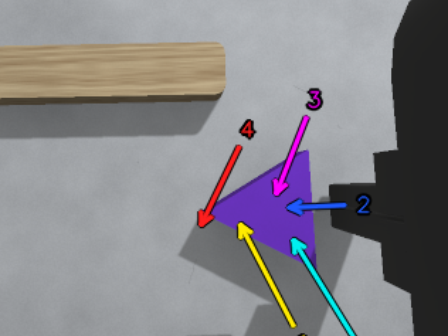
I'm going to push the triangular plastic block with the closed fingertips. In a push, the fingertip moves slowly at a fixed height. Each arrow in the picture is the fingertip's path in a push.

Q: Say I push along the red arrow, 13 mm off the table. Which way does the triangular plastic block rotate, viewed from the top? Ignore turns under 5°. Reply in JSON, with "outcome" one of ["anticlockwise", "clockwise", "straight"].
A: {"outcome": "anticlockwise"}
